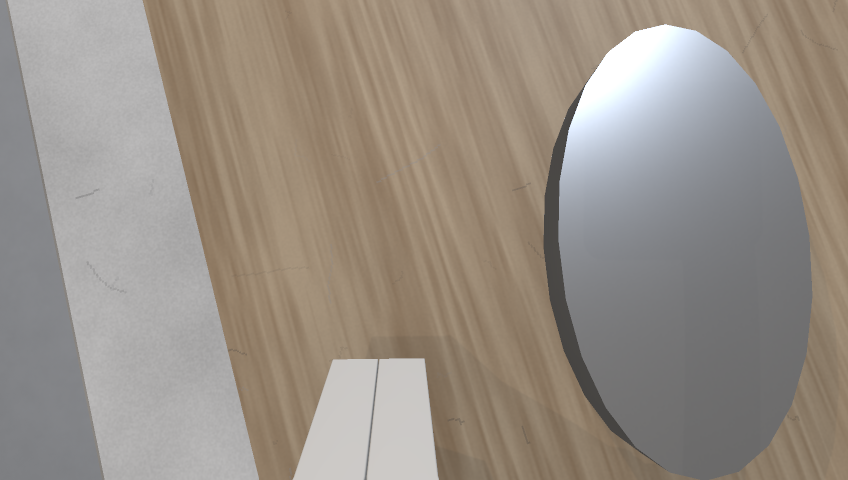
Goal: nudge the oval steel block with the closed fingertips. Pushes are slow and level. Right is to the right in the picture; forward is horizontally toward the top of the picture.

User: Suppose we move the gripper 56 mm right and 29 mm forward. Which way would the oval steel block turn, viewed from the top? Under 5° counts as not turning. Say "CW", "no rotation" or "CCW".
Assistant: no rotation
